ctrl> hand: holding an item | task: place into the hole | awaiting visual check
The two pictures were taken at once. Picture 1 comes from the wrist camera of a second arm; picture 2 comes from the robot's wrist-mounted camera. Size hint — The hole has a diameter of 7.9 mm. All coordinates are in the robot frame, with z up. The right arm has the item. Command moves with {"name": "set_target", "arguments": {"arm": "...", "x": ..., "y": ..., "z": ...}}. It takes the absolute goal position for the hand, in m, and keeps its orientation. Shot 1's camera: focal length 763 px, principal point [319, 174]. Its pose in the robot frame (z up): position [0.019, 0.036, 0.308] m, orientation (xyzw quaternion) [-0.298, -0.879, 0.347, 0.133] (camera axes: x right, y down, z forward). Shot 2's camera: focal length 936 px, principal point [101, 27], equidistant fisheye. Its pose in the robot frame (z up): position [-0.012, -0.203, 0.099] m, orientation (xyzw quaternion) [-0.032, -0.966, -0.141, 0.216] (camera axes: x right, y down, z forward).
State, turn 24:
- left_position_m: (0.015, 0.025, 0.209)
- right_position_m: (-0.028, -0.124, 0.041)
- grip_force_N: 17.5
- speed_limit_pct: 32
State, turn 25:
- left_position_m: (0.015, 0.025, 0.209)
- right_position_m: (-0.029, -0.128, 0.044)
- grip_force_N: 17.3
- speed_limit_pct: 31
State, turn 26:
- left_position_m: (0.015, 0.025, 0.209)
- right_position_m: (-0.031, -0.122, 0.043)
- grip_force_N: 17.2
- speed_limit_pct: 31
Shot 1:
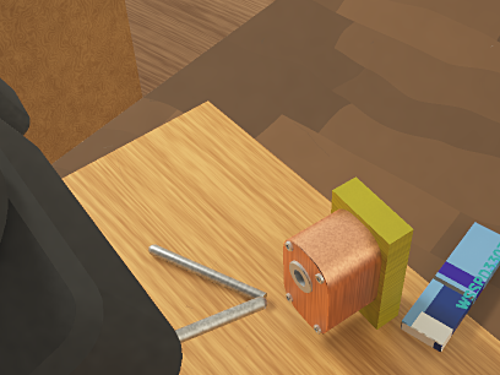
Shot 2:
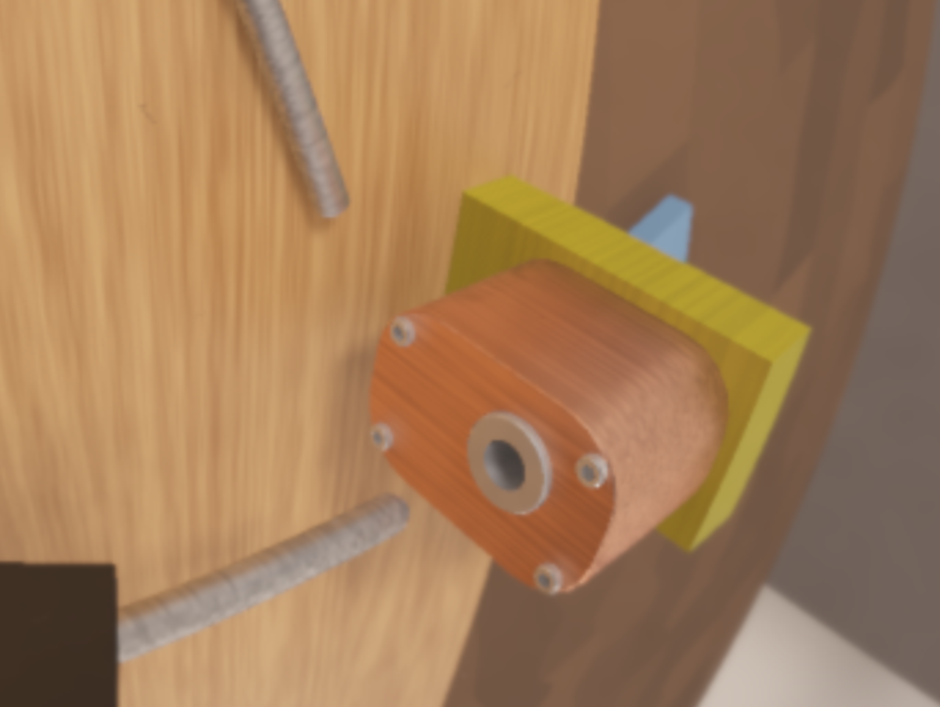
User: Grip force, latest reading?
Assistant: 17.2 N
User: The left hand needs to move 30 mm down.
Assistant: {"name": "set_target", "arguments": {"arm": "left", "x": 0.015, "y": 0.025, "z": 0.179}}
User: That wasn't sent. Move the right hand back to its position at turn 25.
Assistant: {"name": "set_target", "arguments": {"arm": "right", "x": -0.029, "y": -0.128, "z": 0.044}}
